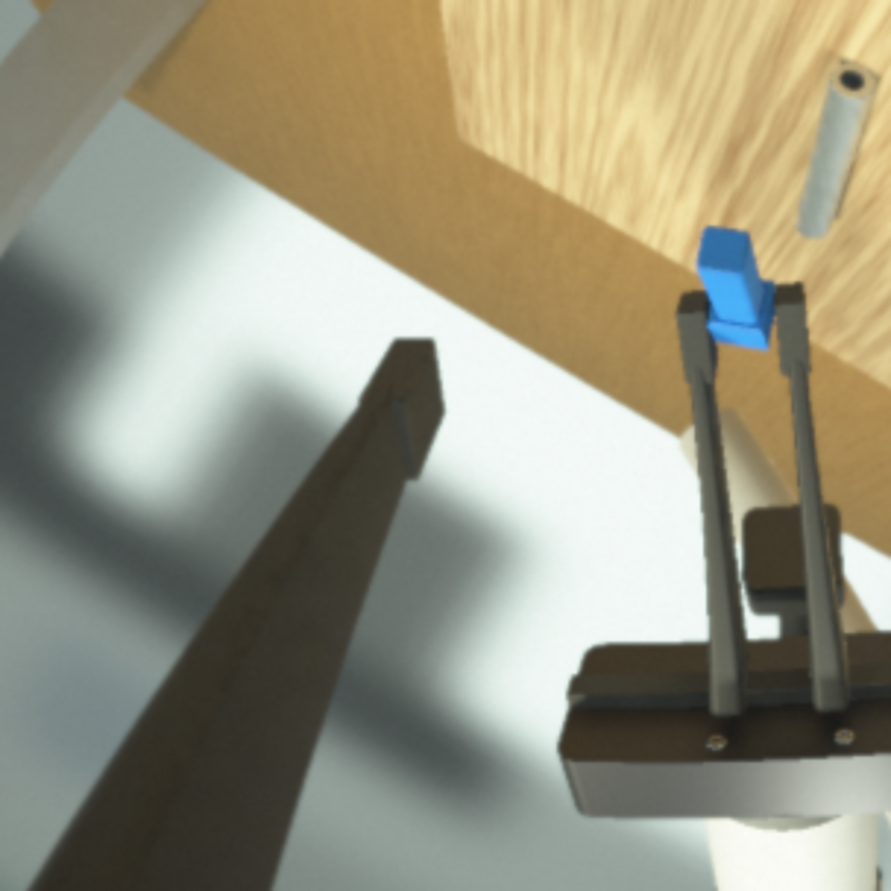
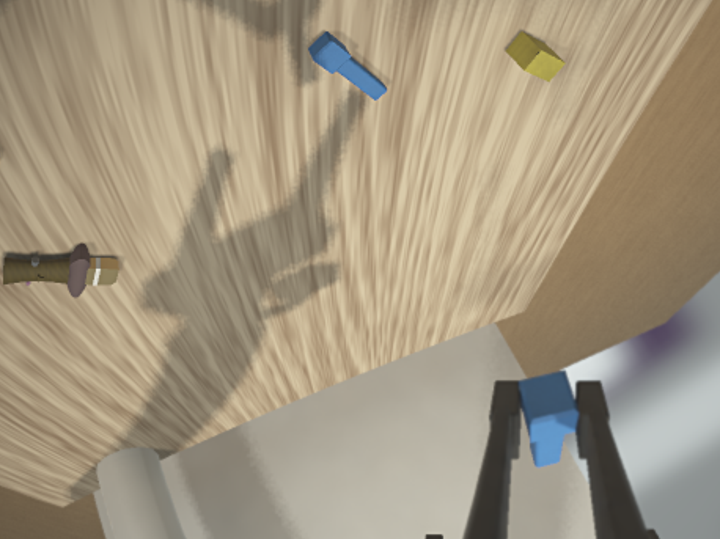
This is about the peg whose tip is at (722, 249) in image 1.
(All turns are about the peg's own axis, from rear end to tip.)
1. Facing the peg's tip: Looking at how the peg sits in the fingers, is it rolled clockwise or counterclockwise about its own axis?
clockwise

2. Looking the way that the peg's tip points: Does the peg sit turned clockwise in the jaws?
no
